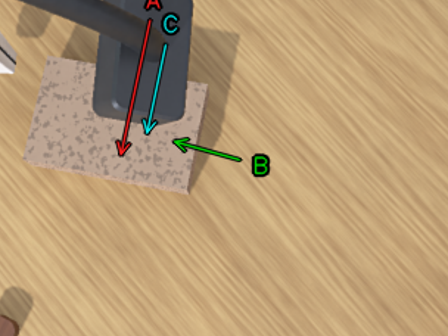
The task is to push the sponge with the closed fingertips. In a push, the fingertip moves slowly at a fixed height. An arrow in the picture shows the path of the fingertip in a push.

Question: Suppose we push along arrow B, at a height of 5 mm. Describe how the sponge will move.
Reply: It slides along with almost no turn.
